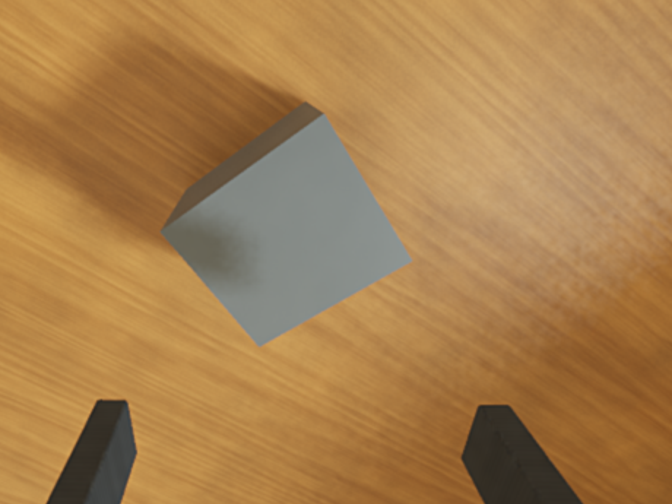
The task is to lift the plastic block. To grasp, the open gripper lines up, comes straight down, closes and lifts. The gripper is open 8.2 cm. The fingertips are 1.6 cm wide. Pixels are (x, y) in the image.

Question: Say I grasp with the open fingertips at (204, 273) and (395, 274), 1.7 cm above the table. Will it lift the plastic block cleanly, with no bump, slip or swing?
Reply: No
